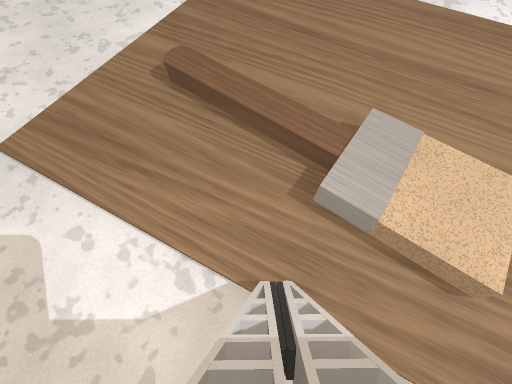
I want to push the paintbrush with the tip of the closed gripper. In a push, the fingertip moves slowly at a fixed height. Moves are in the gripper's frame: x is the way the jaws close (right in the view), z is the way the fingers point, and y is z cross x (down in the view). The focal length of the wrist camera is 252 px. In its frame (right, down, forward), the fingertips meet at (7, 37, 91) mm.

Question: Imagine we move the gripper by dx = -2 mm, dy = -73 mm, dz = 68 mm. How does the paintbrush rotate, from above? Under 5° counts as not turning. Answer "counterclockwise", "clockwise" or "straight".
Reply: clockwise

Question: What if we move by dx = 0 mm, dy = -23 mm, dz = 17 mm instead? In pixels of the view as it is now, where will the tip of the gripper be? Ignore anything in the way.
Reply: (273, 217)

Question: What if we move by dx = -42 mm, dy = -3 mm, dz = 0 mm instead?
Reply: (155, 287)

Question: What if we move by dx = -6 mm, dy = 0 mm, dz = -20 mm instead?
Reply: (261, 338)

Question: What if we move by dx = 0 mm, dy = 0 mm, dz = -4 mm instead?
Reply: (276, 300)
